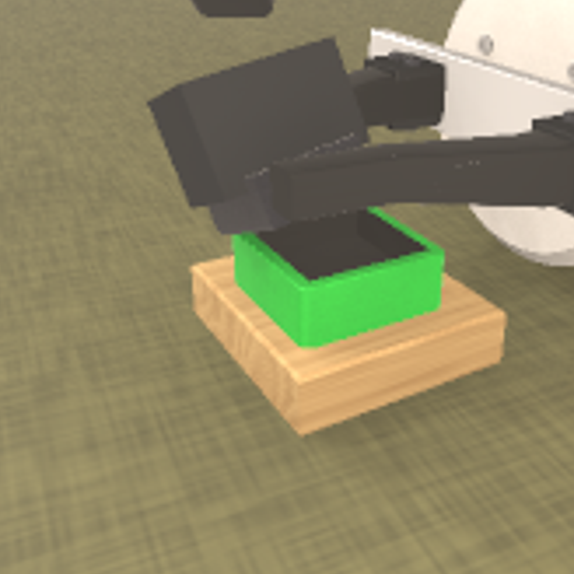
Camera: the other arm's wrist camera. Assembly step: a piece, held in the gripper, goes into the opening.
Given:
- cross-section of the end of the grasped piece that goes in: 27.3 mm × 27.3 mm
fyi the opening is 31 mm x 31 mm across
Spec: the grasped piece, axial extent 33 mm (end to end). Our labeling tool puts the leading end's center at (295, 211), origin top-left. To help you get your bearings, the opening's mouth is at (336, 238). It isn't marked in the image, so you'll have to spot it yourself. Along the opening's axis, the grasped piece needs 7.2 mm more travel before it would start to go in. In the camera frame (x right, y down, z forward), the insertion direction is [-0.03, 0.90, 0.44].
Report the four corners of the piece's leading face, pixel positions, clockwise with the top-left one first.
(223, 235), (313, 195), (372, 185), (274, 230)
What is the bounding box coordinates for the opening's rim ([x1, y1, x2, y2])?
[245, 203, 430, 281]
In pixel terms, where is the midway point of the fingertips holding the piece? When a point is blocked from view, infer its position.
(239, 162)
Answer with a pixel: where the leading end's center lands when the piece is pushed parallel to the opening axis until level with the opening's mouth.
(296, 240)
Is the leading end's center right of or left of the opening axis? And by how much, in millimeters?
left, 9.1 mm
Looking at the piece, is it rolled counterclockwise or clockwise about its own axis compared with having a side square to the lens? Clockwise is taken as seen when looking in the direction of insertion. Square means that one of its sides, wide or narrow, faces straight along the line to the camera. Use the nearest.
counterclockwise
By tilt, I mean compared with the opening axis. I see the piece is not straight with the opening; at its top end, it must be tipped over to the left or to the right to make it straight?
It must be tipped to the right.
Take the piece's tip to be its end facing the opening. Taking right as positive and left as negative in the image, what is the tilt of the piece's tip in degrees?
20°
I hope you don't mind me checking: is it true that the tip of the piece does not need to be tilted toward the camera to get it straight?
Yes
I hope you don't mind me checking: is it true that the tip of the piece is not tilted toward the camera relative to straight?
No
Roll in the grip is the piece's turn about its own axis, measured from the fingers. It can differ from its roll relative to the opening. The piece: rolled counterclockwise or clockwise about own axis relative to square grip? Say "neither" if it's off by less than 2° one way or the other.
counterclockwise
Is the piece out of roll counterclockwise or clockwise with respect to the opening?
counterclockwise
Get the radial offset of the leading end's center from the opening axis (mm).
9.2 mm
